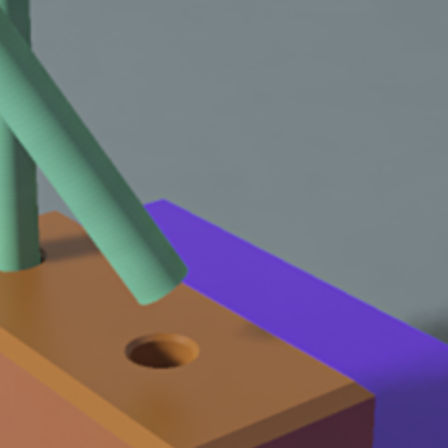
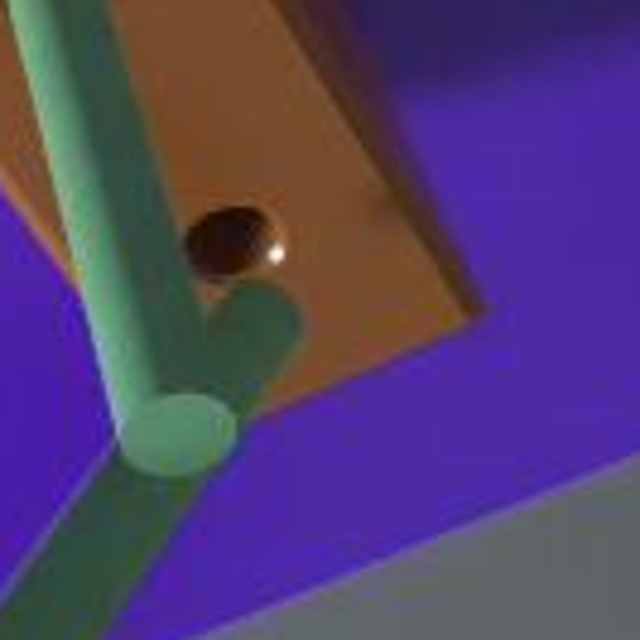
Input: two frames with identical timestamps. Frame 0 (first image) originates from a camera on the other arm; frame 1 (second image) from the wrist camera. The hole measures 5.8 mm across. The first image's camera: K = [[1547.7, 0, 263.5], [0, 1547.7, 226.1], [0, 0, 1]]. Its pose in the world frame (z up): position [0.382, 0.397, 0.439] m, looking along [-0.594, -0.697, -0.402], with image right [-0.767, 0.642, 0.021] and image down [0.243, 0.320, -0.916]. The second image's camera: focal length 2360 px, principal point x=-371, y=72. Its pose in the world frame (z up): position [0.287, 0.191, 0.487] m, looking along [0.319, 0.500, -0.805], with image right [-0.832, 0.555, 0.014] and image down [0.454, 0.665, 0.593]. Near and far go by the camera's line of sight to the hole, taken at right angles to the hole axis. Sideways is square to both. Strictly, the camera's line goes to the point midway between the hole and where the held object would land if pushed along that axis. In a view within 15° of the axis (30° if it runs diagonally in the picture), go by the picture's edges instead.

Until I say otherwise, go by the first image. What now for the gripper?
Tilt the grasped cylinder's rear end 33.8 deg to the right and 4.9 deg toward the viewer, pivoting on its tip. Then slide it straight in.
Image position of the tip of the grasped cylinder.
x=163, y=285
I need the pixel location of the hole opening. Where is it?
x=161, y=350
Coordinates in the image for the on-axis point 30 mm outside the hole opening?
x=159, y=31
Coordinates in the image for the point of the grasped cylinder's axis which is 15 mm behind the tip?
x=66, y=151
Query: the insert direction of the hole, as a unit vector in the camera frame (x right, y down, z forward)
[-0.02, 0.92, 0.40]
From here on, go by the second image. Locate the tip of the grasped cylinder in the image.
x=260, y=315
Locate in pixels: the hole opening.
x=233, y=245
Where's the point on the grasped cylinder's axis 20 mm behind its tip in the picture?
x=136, y=491
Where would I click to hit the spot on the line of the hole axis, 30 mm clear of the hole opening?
x=355, y=607
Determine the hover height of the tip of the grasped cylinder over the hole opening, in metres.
0.0066
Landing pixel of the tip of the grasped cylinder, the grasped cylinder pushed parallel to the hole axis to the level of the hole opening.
x=236, y=245
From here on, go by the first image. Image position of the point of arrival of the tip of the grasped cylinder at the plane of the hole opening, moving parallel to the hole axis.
x=164, y=350
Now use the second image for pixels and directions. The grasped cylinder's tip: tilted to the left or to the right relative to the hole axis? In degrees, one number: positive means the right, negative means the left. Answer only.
28.3
